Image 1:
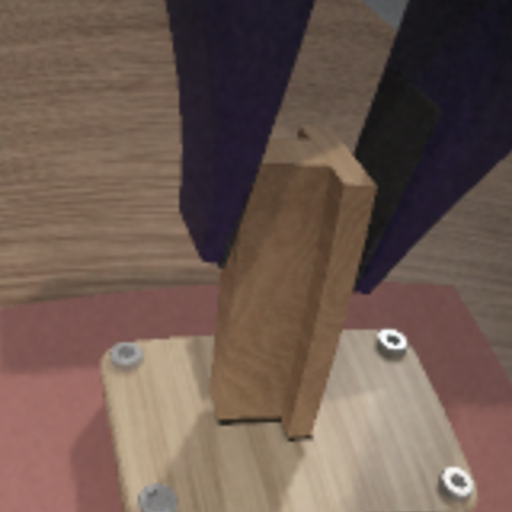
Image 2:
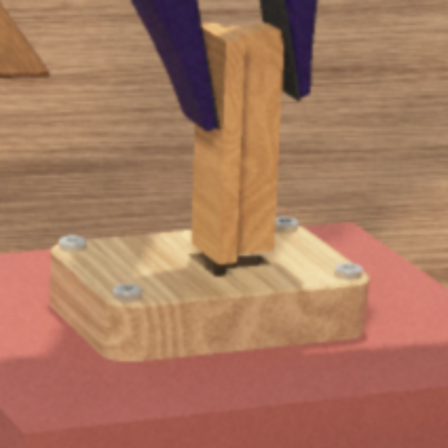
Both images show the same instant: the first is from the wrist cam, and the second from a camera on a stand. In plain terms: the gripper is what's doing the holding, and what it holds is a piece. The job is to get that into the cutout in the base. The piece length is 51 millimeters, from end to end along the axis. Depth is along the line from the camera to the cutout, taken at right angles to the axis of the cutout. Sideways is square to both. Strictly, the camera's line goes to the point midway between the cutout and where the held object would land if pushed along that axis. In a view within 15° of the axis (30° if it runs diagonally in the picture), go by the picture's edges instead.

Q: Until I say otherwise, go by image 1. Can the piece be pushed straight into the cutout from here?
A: No. Shift the piece 0.6 mm right and 1.3 mm farther from the camera. Then slide it straight in.
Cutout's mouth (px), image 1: [259, 407]
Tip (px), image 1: [256, 402]
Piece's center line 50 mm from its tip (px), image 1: [294, 159]
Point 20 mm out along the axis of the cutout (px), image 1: [270, 326]
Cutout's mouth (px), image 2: [233, 262]
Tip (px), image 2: [236, 250]
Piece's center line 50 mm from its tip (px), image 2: [244, 35]
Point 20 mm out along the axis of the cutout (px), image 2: [239, 179]
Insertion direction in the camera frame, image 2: [-0.02, 0.86, 0.50]
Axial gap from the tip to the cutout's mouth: 2.6 mm
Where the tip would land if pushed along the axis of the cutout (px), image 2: [235, 260]
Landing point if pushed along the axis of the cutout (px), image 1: [255, 411]
